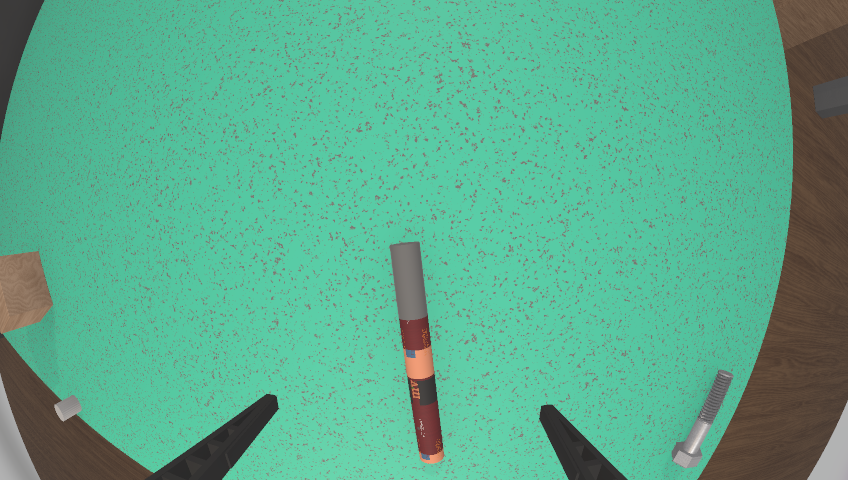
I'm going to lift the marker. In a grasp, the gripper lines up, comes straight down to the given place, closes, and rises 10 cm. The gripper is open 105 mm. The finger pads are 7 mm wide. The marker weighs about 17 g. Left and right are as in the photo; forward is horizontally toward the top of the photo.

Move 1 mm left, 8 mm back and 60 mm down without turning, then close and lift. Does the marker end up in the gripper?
No

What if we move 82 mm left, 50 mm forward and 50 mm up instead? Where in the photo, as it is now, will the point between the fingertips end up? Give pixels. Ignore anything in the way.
[108, 310]

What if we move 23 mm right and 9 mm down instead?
[462, 403]

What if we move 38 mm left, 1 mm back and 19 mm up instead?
[293, 435]

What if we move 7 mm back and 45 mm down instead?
[412, 377]

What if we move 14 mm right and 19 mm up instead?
[443, 445]

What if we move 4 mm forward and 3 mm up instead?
[404, 411]

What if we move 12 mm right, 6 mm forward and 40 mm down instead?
[435, 360]

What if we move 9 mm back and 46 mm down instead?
[412, 380]
